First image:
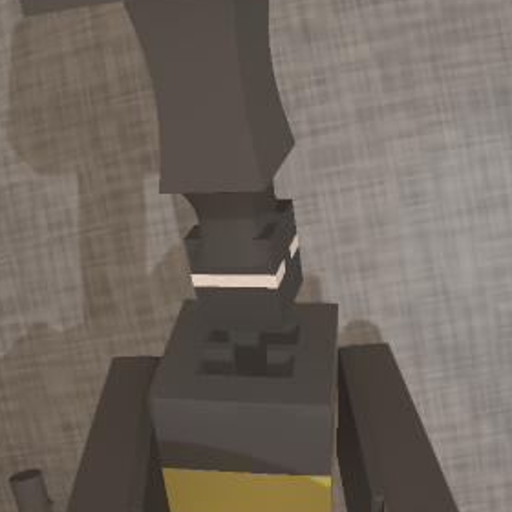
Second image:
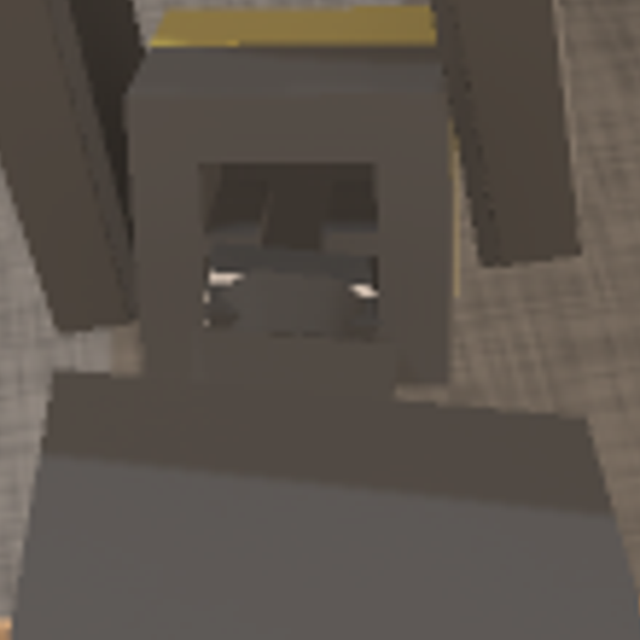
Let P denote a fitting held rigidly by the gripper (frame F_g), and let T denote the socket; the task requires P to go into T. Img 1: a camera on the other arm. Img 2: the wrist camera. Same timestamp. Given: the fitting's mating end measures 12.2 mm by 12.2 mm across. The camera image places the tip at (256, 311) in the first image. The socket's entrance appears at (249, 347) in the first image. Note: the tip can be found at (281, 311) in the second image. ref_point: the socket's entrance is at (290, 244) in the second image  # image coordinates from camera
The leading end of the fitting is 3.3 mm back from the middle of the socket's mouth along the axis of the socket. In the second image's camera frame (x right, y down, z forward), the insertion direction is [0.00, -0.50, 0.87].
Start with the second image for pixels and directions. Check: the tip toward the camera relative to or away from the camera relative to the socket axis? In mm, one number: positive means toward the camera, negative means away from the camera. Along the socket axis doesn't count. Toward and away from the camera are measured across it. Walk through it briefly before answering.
The second image: tip at (281, 311), socket at (290, 244)
The first image: tip at (256, 311), socket at (249, 347)
Let g be the gap along the axis, d the offset away from the second image's camera, and s the offset to the right in the second image
s ≈ 0.5 mm
In the second image it looks 5.3 mm out along the axis: 0.38 g + 0.93 d = 5.3
In the first image it looks 5.1 mm out along the axis: 0.81 g + 0.53 d + 0.24 s = 5.1
Solving: g = 3.3 mm, d = 4.3 mm
Answer: -4.3
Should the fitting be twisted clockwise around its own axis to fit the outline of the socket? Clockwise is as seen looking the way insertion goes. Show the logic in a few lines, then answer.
Across its tip, its midline runs from (216, 305) to (346, 317)
Matched to the socket, that would run from (216, 314) to (346, 308)
So it's rolled about 9° clockwise
Answer: No
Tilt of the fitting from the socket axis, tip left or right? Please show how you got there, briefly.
Tip at (281, 311)
30 mm back along its center line: (287, 486)
If it were straight, that would be at (243, 487)
The difference has a component of 42.7 px right
At about 14.76 px/mm, that's 42.7 / 14.76 = 2.9 mm
Its back end leans asin(2.9 / 30) = 6° that way, so its tip points left
Answer: Left
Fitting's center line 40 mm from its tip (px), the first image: (210, 46)
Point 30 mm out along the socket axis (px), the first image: (236, 154)
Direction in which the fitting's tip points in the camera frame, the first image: [0.11, 0.85, 0.52]
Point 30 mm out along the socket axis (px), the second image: (252, 408)
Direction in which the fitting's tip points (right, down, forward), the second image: [-0.10, -0.49, 0.86]
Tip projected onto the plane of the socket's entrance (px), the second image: (285, 294)
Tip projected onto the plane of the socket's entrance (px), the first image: (257, 330)
